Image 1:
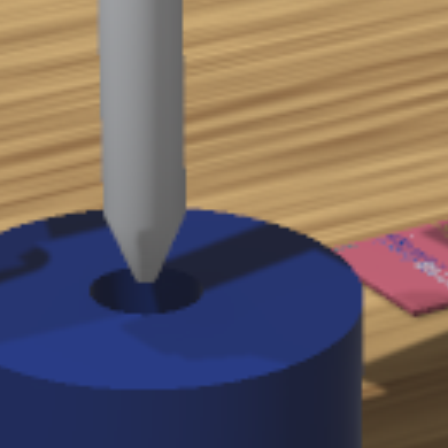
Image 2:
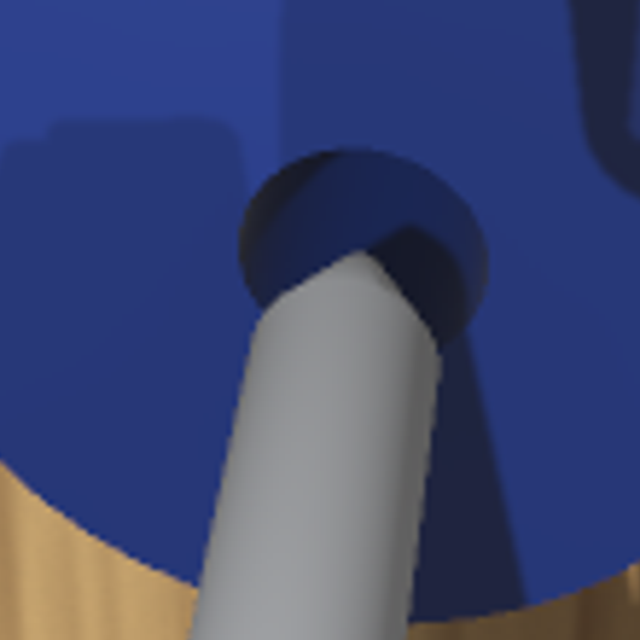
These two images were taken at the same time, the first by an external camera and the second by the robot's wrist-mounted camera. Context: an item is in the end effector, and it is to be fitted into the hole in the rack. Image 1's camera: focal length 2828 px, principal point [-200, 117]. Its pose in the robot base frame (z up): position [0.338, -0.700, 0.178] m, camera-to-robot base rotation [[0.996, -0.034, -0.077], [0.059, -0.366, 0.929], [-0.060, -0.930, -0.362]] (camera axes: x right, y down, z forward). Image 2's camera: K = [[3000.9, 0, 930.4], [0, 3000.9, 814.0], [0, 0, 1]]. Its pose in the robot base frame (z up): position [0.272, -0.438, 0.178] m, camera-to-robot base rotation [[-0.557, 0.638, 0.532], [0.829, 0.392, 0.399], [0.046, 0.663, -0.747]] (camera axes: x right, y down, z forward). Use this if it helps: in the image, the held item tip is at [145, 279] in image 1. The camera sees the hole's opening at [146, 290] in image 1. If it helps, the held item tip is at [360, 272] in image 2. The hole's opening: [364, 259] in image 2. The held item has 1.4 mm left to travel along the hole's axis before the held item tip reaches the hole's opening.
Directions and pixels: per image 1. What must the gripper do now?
It's lined up and straight, so guide it straight in.
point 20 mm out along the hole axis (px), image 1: [143, 123]
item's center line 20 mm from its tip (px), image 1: [142, 111]
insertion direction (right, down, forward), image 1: [0.06, 0.93, 0.36]
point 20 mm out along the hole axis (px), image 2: [323, 487]
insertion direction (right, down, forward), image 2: [-0.05, -0.66, 0.75]
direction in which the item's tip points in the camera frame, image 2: [-0.05, -0.66, 0.75]
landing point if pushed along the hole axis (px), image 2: [362, 258]
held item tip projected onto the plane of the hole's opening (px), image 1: [146, 290]
